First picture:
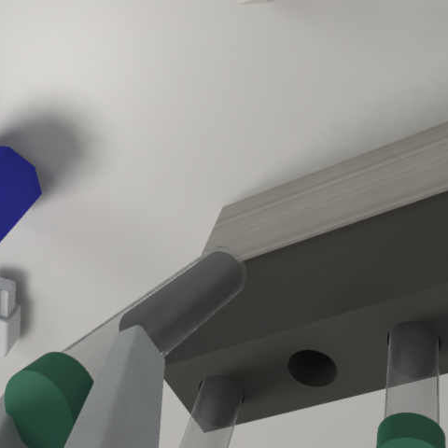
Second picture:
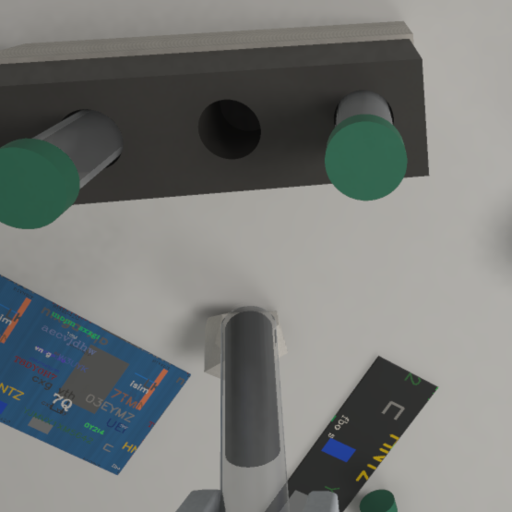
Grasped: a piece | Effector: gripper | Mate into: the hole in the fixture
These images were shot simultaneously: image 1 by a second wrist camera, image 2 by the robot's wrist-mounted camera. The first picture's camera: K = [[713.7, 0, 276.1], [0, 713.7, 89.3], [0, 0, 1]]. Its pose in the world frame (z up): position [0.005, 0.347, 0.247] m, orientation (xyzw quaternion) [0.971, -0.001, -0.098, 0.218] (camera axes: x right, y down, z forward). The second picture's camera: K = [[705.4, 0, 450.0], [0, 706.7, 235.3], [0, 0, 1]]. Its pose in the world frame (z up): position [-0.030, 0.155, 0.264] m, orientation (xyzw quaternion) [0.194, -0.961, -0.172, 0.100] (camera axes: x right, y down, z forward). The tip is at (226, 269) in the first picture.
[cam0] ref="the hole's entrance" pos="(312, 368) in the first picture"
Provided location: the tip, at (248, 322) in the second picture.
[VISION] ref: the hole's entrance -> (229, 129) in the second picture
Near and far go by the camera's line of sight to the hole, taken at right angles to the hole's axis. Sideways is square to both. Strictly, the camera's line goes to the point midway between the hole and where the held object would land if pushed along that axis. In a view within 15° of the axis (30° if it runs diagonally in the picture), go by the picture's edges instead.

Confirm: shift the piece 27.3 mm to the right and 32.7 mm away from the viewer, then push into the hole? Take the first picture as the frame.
Not yet. Tilt the piece's back end 17° to the right and 12° away from the viewer, pivoting on its tip. Then make that move, and push it straight in.
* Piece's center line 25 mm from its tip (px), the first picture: (166, 315)
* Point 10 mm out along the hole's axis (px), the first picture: (306, 398)
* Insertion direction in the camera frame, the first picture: [0.19, -0.42, 0.89]
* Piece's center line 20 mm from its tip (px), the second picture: (251, 393)
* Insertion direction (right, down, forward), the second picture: [-0.13, -0.37, 0.92]
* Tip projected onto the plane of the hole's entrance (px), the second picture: (253, 304)
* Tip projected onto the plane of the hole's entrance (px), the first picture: (235, 245)

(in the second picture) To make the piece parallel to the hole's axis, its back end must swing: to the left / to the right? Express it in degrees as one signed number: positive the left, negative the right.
+15

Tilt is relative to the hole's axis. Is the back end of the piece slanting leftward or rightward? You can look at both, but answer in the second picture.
It slants rightward.

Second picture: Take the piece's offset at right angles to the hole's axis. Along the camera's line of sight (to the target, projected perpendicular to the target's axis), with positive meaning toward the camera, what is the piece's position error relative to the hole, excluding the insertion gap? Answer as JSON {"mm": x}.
{"mm": -37.7}
